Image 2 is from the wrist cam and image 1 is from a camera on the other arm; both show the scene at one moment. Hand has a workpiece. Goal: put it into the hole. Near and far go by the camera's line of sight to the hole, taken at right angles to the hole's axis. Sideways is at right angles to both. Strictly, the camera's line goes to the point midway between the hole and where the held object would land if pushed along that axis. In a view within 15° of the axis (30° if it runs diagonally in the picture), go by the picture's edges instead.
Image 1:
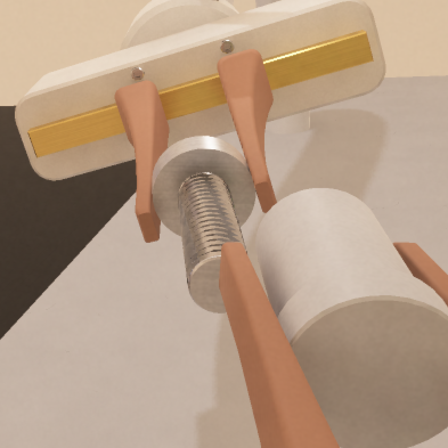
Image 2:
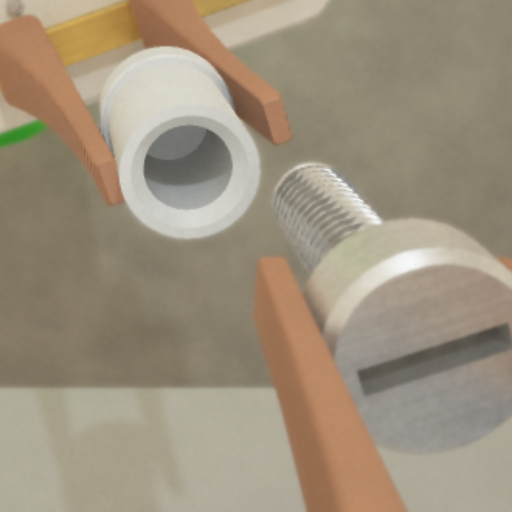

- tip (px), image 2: (309, 199)
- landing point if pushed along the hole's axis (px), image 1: (221, 287)
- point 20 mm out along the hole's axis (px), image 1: (294, 191)
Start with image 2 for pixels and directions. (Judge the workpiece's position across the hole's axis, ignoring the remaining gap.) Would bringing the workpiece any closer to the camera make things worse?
No
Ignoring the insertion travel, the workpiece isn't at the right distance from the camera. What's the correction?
Bring it closer to the camera.
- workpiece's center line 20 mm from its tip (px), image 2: (354, 256)
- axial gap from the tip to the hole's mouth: 0.0002 m
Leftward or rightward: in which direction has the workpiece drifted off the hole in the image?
Rightward
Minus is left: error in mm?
13.0 mm
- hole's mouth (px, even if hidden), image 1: (317, 243)
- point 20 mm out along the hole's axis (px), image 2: (212, 225)
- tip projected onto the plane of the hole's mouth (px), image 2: (309, 198)
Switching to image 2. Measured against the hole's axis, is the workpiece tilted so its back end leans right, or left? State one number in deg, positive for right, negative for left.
1
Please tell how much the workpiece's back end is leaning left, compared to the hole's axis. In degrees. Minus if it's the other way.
-1
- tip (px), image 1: (221, 286)
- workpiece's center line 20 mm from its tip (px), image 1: (210, 230)
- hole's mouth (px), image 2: (189, 172)
